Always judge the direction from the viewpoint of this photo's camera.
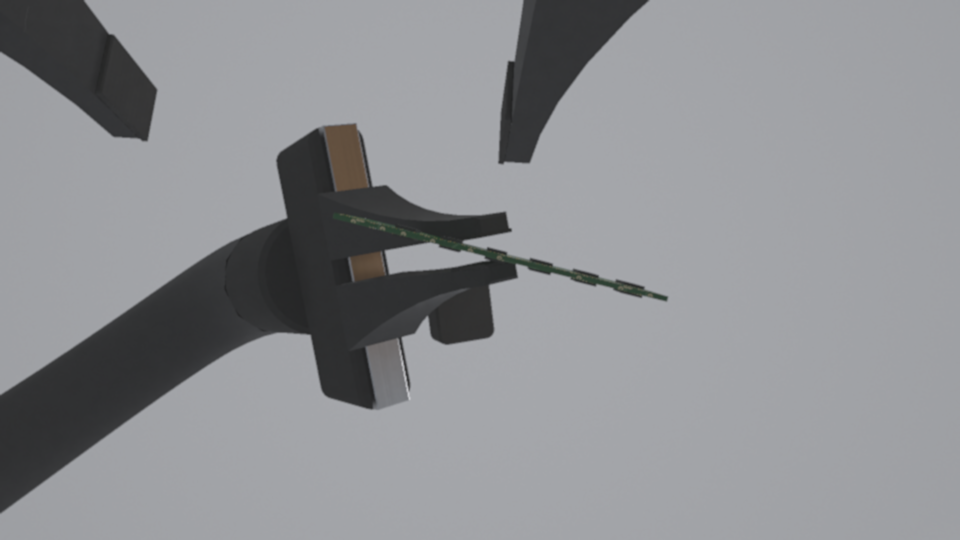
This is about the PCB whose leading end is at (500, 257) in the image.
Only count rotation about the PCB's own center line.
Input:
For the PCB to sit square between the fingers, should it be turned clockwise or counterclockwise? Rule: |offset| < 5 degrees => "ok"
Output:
counterclockwise
